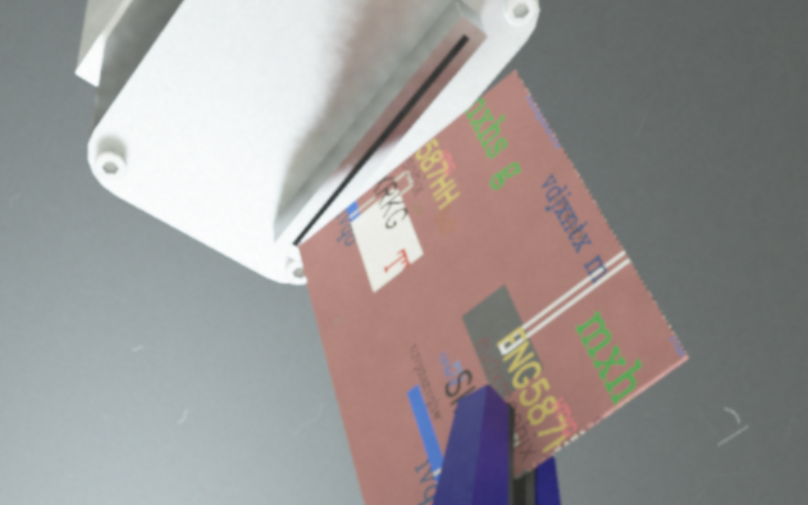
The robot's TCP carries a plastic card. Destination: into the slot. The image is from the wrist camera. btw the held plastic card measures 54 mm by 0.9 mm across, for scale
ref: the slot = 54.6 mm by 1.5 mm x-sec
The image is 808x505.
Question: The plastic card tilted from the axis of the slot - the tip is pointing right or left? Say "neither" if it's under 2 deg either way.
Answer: left

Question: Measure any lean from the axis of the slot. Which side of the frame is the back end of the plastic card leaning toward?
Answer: Right

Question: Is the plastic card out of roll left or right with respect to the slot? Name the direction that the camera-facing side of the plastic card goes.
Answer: right

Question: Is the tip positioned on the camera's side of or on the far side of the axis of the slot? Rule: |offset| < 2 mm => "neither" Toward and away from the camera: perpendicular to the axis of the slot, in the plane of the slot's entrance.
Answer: far side

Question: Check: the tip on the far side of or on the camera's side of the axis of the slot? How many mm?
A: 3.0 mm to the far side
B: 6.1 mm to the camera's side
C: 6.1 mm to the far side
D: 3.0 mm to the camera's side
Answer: A

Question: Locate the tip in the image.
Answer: (404, 161)

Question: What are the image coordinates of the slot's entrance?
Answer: (375, 146)

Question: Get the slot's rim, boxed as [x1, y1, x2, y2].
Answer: [292, 37, 467, 244]

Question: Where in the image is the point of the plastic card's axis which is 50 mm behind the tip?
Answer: (468, 317)

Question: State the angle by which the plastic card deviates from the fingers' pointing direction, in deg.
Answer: 17.0 deg

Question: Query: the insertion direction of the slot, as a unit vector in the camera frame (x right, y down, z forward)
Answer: [-0.20, -0.69, 0.70]

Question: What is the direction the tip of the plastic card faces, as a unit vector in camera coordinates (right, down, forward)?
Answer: [-0.29, -0.67, 0.68]

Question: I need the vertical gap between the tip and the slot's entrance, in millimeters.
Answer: 2.2 mm

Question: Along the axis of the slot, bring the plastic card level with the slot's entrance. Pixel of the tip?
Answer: (402, 155)

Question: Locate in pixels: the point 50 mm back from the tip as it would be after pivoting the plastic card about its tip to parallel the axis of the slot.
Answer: (440, 322)

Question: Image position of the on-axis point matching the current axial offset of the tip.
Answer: (376, 152)
